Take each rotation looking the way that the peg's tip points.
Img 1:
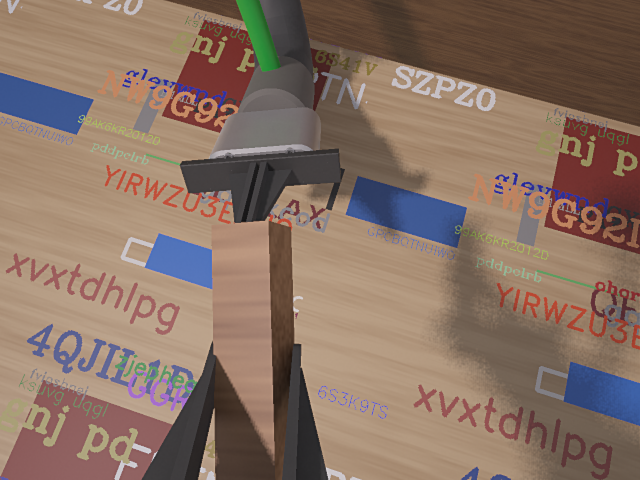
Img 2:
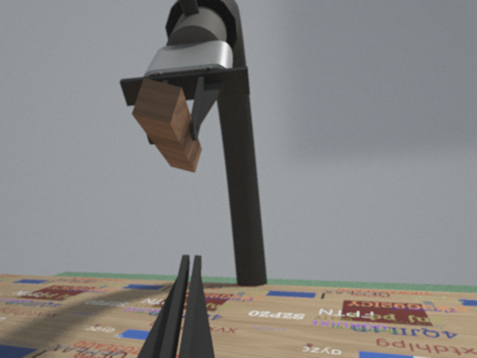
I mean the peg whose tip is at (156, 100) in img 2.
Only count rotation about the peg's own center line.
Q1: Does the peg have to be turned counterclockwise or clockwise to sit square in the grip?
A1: clockwise
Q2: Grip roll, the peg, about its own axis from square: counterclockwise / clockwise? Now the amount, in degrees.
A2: counterclockwise, 18.4 degrees
